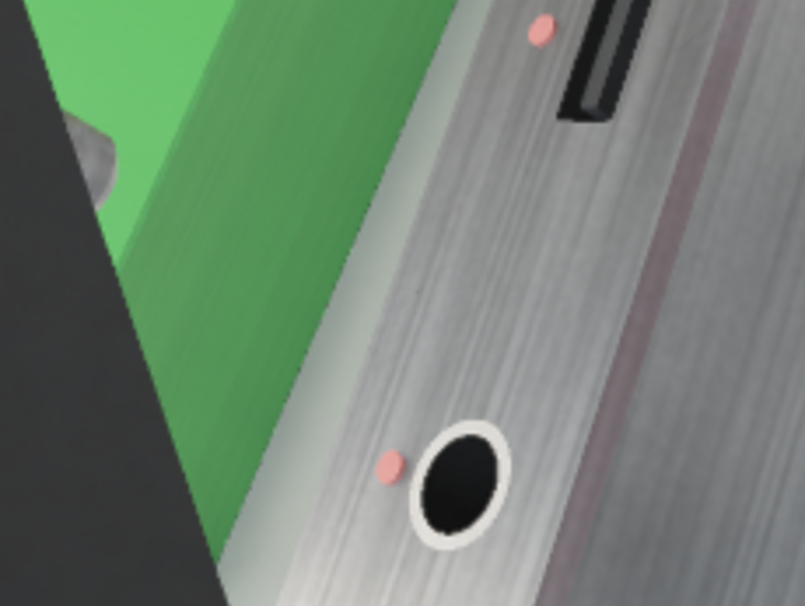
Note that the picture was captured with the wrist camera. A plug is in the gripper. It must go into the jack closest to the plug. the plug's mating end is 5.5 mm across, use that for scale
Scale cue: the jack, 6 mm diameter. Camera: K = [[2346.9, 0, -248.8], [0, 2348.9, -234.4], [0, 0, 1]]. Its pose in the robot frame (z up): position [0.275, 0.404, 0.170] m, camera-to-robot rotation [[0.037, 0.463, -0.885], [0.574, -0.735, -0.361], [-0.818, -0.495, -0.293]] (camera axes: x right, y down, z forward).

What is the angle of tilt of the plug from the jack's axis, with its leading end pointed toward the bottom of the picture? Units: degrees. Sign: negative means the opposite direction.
1
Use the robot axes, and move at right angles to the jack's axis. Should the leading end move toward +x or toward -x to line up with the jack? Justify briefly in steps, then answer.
Move toward the bottom of the picture ≈ 4.5 mm, along [0.47, -0.88, 0.00]
Move away from the viewer ≈ -1.4 mm, along [-0.88, -0.47, 0.00]
x: 4.5 × 0.47 + -1.4 × -0.88 = 3.3 mm
Final answer: +x
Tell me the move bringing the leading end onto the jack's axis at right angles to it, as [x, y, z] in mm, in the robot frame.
[3.4, -3.3, 0.0]
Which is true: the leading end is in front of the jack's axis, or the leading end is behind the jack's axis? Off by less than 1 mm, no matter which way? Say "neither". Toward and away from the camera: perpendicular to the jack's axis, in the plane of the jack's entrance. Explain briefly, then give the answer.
Leading end at [95, 186], jack at [459, 484]
Gap along the axis ≈ 28.8 mm
Pushed straight in, it lands at [480, 406]
Its miss has a component of 16.9 px away from the viewer
Scale that way ≈ 11.88 px/mm
Offset = 16.9 / 11.88 = 1.4 mm
Final answer: behind
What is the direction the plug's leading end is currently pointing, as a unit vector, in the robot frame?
[0.02, 0.00, -1.00]
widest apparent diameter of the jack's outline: 106 px
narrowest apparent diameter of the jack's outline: 72 px
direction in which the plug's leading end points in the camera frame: [0.82, 0.51, 0.27]
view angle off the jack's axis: 51°
